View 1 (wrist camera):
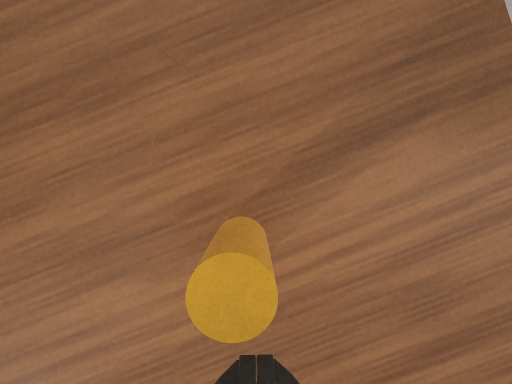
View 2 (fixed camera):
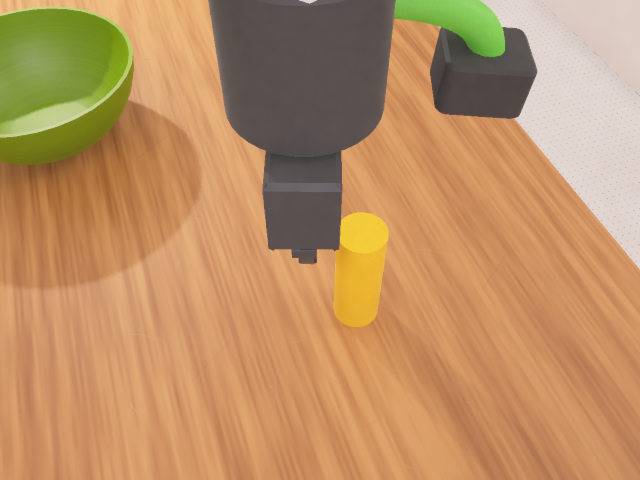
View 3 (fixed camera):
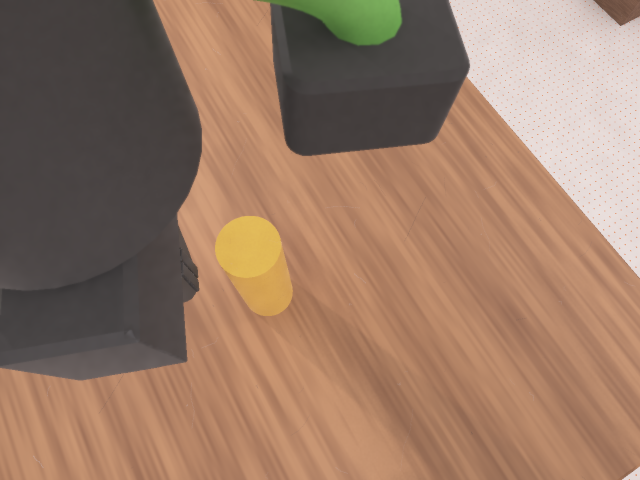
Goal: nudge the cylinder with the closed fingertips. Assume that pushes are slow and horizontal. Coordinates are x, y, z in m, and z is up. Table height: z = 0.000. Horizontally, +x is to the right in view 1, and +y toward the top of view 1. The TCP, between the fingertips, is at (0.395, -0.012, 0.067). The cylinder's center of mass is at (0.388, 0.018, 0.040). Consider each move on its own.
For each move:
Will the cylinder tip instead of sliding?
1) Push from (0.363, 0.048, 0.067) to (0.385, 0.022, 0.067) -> Yes.
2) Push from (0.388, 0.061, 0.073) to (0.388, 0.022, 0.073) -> Yes.
